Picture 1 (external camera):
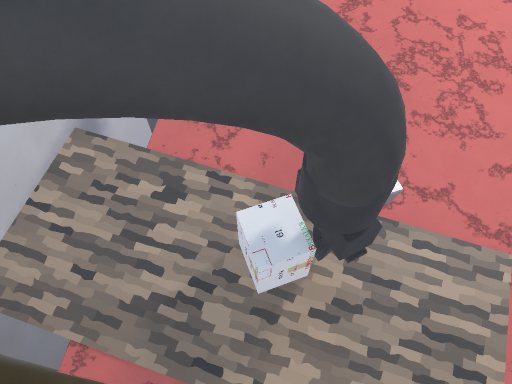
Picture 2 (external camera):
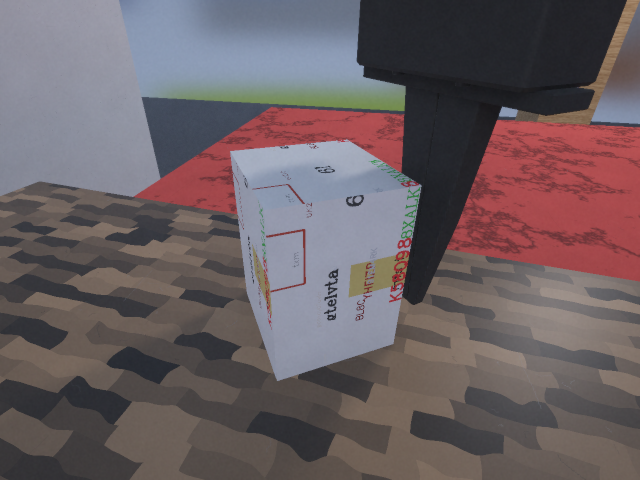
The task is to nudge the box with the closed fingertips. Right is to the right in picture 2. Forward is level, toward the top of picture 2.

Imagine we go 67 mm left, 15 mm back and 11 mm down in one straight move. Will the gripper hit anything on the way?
Yes.
